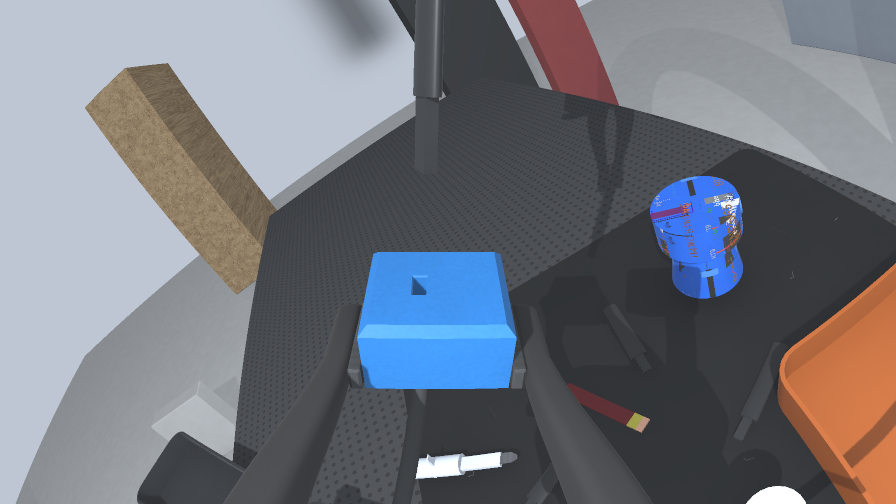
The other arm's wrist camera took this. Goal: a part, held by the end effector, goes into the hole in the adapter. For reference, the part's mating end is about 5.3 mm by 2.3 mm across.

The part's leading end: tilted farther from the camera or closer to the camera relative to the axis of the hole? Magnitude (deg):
closer, 12.5°
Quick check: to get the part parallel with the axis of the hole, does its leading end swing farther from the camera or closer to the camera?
farther
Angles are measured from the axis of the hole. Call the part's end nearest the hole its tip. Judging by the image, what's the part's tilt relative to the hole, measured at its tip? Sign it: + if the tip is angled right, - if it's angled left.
-1.6°
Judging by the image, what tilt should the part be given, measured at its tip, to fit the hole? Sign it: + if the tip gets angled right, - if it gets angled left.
1.6°
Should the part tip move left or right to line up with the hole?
left
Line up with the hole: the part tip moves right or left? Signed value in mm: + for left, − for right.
1
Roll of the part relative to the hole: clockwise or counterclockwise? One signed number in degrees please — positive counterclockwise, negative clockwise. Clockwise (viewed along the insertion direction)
18.9
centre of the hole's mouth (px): [419, 284]
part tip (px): [425, 171]
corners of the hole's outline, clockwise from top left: [413, 276], [426, 276], [426, 294], [412, 294]
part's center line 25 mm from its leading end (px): [429, 22]
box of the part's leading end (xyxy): [414, 167, 437, 174]
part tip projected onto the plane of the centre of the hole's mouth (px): [426, 284]
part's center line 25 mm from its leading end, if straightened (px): [425, 21]
